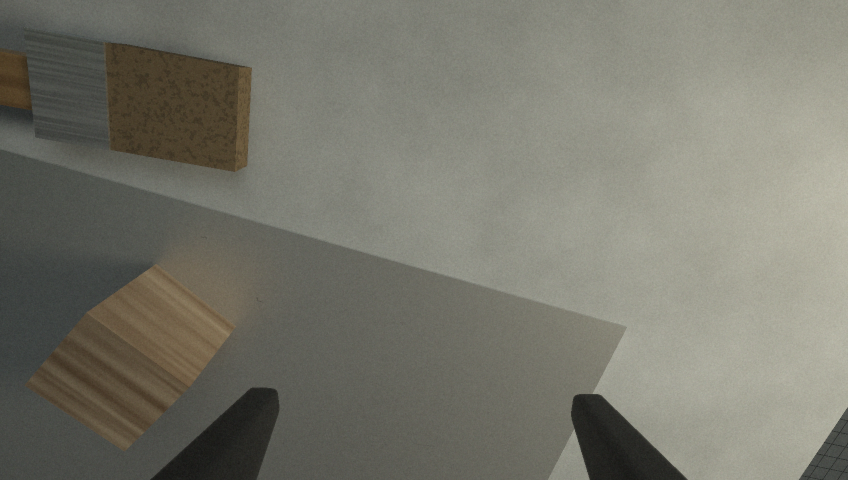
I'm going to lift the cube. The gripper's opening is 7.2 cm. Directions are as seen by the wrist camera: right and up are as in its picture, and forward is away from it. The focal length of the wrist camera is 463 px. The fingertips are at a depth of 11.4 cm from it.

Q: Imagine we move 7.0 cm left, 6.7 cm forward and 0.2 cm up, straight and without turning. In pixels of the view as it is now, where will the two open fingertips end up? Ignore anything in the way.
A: (152, 337) and (336, 340)

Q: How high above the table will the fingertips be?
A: 2.4 cm

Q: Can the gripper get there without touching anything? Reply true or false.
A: false
